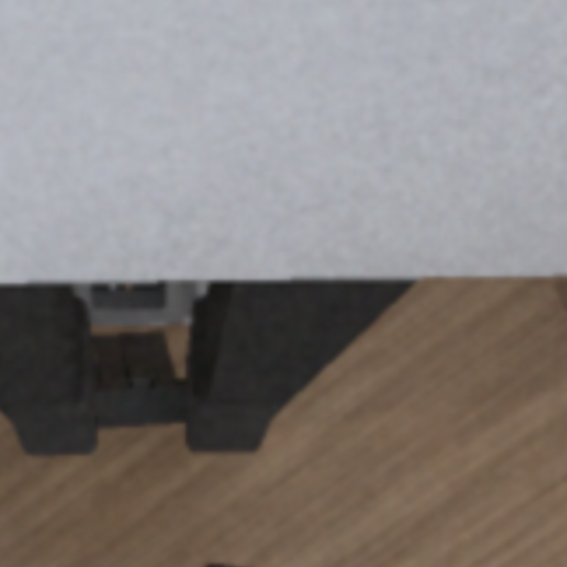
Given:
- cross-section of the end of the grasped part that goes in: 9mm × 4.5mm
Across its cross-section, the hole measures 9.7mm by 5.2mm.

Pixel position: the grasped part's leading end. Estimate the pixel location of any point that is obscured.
(128, 348)
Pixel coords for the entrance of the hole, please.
(128, 291)
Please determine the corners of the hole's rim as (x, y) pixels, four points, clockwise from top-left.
(90, 272), (165, 271), (166, 309), (91, 310)
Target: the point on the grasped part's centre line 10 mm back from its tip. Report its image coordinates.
(137, 386)
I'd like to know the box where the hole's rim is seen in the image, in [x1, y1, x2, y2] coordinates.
[90, 271, 166, 310]
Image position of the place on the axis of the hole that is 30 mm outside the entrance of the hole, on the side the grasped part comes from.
(128, 398)
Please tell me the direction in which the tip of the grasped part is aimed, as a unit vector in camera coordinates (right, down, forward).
[-0.11, -0.57, 0.82]
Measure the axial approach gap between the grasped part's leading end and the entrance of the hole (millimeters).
11.0
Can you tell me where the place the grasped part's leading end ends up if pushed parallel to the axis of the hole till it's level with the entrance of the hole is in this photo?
(128, 311)
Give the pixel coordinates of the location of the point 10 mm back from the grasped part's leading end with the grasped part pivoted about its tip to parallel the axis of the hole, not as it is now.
(128, 384)
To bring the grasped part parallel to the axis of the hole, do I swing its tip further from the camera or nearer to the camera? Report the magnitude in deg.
1.8° further
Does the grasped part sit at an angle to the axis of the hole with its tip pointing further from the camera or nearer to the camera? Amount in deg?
1.8° nearer
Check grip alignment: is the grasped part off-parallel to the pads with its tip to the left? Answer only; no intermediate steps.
yes
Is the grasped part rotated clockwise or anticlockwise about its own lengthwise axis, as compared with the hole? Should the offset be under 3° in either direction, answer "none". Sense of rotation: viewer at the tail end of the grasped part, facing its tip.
none
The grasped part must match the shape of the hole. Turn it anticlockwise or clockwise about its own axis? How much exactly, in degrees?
0.0°
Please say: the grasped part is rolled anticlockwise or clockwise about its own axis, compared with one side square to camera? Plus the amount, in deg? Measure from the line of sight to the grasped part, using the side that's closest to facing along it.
10.8° clockwise
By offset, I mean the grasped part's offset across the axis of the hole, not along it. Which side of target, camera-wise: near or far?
Far.
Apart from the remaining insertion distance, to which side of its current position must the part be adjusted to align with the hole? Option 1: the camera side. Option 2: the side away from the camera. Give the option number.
1
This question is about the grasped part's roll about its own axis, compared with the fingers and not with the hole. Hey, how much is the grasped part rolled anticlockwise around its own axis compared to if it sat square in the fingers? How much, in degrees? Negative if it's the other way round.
-0.1
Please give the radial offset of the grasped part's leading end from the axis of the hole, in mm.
2.8
